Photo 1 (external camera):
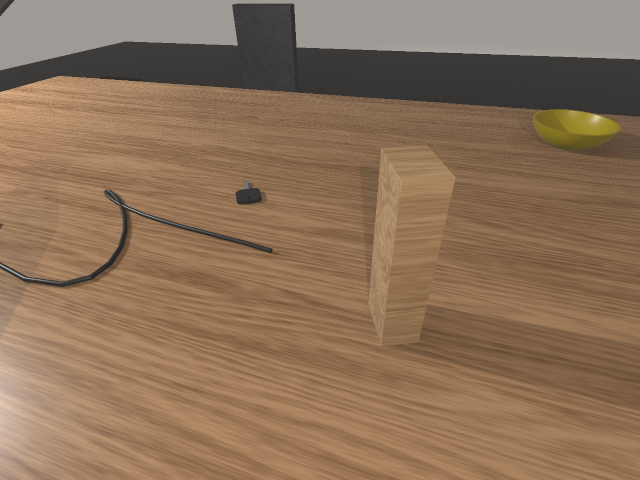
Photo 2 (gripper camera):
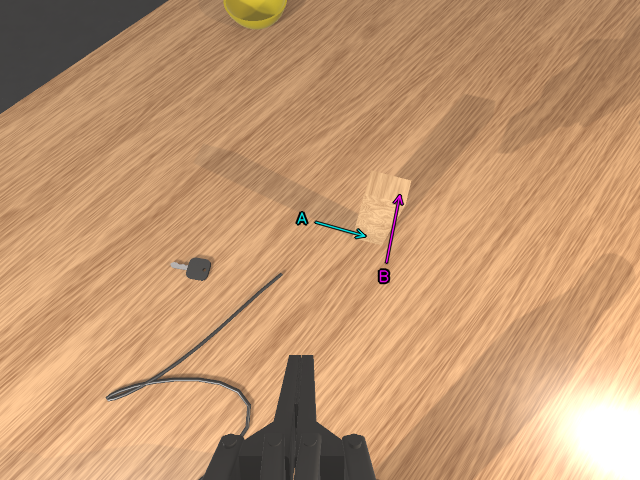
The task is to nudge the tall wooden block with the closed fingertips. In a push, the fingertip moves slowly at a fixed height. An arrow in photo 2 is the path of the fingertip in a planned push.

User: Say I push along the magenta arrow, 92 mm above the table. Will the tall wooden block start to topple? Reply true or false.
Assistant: true
